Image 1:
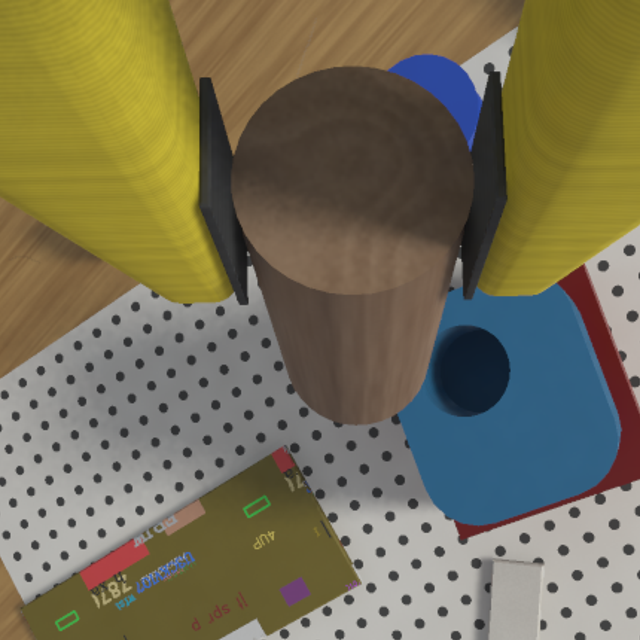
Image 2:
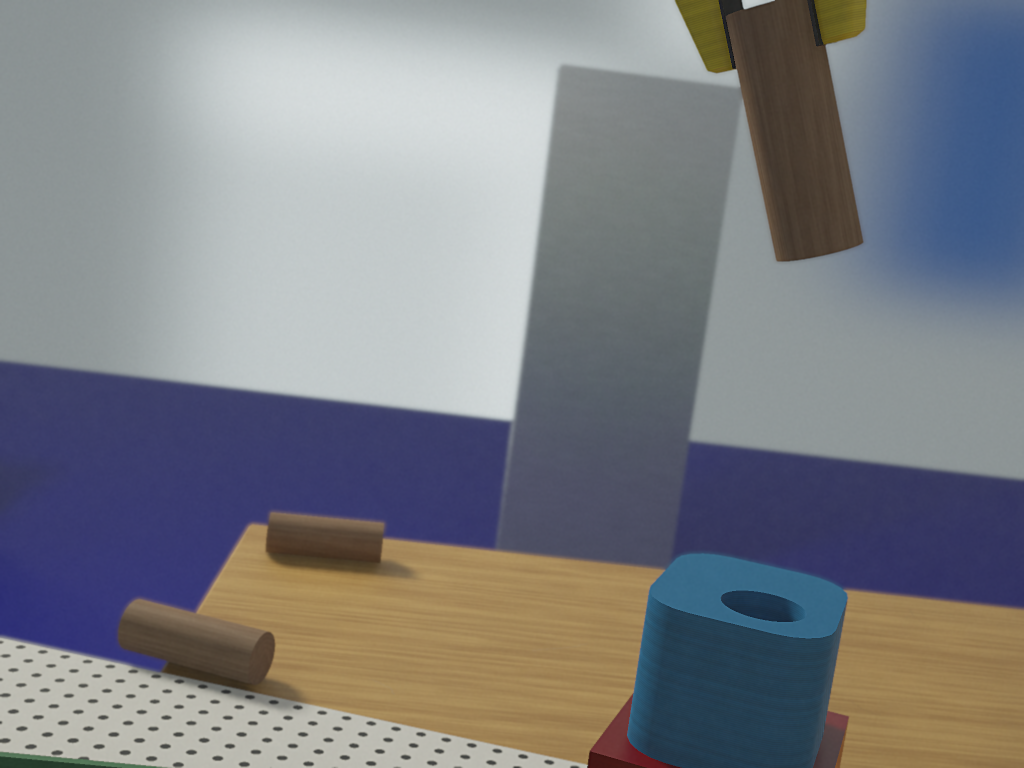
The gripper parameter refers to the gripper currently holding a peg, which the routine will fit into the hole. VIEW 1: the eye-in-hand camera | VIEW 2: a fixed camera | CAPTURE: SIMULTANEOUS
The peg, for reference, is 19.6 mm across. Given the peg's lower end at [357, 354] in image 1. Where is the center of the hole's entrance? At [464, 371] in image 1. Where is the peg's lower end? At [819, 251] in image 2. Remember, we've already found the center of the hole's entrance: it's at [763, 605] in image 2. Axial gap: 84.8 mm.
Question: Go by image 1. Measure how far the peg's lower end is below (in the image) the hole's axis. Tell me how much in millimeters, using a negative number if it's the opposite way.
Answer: -1.8

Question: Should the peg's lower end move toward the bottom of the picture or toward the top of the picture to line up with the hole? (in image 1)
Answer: Down

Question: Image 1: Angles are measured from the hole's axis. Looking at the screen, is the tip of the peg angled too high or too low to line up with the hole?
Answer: Too low

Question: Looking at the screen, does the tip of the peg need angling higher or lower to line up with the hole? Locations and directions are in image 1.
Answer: Higher
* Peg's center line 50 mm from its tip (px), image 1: [353, 204]
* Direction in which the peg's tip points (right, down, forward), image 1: [-0.01, 0.16, 0.99]
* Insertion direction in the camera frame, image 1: [0.26, -0.07, 0.96]
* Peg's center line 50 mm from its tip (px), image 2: [775, 28]
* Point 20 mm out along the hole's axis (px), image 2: [776, 525]
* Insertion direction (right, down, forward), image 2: [-0.12, 0.98, 0.17]
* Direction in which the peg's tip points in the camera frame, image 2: [0.24, 0.96, 0.17]
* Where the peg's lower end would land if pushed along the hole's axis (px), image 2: [759, 607]
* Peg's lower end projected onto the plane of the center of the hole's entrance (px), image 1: [464, 362]
